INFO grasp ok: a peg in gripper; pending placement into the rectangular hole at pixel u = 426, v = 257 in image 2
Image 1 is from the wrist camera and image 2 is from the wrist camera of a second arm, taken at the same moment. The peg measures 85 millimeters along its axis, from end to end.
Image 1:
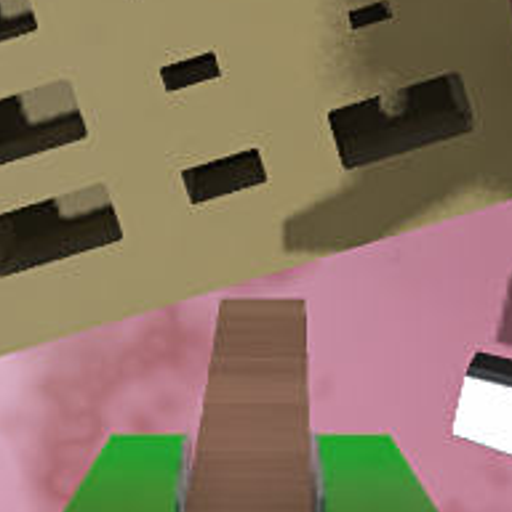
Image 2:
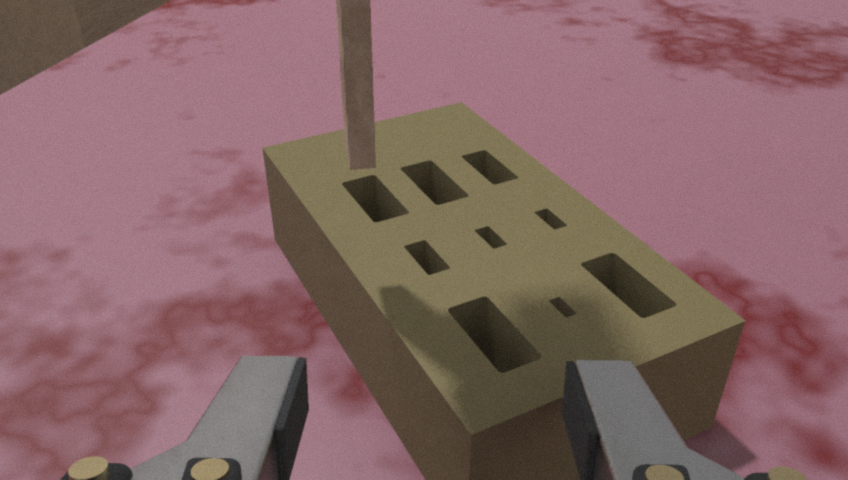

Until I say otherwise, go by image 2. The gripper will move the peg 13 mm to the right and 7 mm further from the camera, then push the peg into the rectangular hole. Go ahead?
Not yet. Twist the peg 17.6° anticlockwise, as seen from its tail end. Then make that move, and slide it straight in.
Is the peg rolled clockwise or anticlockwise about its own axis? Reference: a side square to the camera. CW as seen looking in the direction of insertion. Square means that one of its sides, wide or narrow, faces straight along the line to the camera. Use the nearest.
anticlockwise
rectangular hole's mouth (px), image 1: (224, 176)
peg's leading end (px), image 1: (262, 315)
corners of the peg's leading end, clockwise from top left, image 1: (220, 297), (305, 298), (305, 332), (220, 332)
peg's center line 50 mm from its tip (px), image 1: (255, 432)
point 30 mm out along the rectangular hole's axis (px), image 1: (221, 217)
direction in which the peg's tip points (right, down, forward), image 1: [0.02, -0.26, 0.96]
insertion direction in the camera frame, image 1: [0.00, -0.27, 0.96]
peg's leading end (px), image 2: (359, 155)
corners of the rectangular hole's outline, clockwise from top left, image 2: (403, 246), (425, 239), (451, 268), (428, 275)
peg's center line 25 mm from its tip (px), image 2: (353, 21)
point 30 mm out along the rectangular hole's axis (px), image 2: (426, 131)
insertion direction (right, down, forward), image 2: [0.00, 0.82, 0.58]
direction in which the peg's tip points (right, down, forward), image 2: [0.00, 0.83, 0.55]
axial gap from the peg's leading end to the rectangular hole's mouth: 29 mm
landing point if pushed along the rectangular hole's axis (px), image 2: (366, 278)
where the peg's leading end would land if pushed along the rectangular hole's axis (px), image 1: (260, 265)
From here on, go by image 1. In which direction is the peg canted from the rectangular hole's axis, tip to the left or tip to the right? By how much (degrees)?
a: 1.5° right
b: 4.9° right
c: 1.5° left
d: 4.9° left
a
